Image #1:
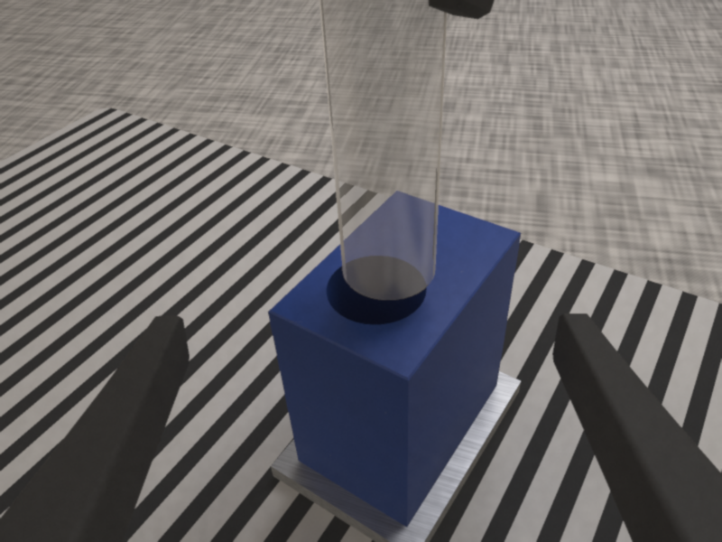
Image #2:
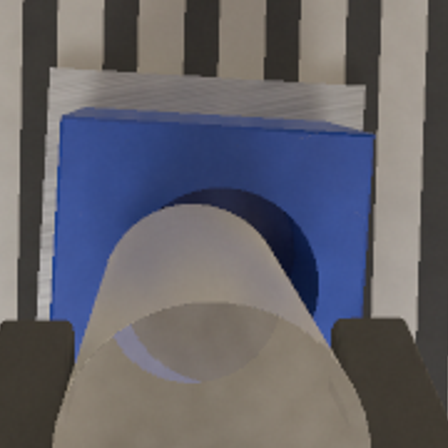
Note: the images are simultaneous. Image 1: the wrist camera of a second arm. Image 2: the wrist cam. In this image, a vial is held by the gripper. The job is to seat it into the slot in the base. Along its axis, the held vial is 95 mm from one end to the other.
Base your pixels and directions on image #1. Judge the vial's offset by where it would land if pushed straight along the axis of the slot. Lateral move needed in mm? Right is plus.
-3.3 mm
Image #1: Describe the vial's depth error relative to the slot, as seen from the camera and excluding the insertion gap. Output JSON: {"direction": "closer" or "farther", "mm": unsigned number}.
{"direction": "closer", "mm": 1.9}
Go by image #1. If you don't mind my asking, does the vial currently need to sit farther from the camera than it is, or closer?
farther
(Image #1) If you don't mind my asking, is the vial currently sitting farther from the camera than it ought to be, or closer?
closer
